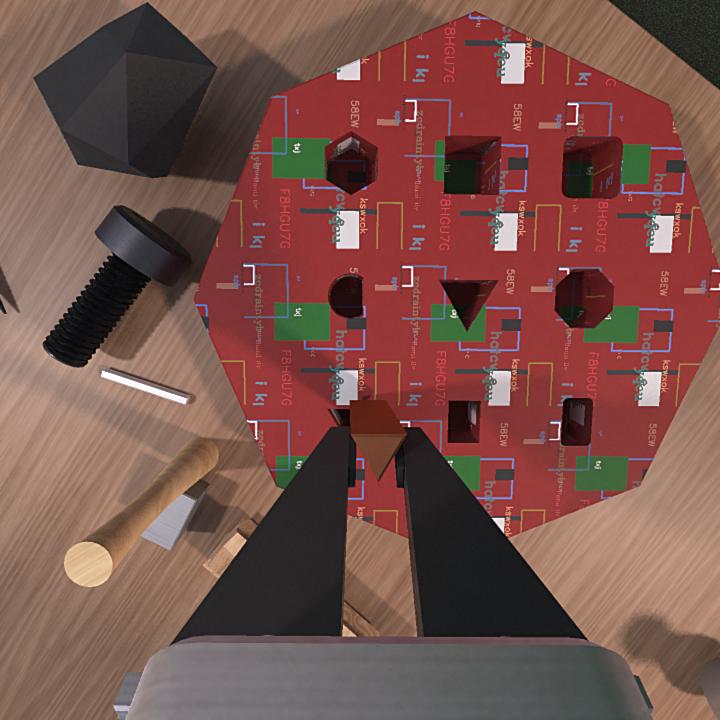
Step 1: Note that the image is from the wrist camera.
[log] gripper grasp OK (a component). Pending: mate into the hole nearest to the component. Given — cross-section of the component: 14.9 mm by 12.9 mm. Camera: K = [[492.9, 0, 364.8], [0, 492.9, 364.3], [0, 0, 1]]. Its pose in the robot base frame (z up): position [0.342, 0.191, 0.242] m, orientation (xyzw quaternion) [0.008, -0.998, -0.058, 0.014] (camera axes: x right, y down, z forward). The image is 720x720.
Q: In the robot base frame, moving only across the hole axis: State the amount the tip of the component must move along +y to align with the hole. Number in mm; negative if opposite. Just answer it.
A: 6.2
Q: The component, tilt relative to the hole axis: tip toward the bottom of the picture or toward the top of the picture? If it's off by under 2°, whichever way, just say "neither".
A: Down
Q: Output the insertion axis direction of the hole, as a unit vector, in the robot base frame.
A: [0.00, 0.00, -1.00]
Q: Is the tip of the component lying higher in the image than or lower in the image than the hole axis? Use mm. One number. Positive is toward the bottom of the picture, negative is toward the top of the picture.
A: -6.0
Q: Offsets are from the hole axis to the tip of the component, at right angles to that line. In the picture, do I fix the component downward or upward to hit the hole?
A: Fix it downward in the picture.
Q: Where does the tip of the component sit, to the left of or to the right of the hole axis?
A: Right
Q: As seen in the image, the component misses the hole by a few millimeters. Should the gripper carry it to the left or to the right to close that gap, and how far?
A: To the left, 7.3 mm
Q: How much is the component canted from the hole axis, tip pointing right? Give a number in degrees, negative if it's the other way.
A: -1
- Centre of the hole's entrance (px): (349, 421)
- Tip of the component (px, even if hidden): (367, 409)
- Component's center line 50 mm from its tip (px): (374, 433)
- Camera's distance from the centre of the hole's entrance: 20.9 cm
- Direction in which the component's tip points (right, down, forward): [-0.04, -0.05, 1.00]
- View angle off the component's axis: 9°
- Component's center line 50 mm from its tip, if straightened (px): (372, 443)
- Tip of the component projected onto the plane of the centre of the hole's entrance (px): (367, 407)
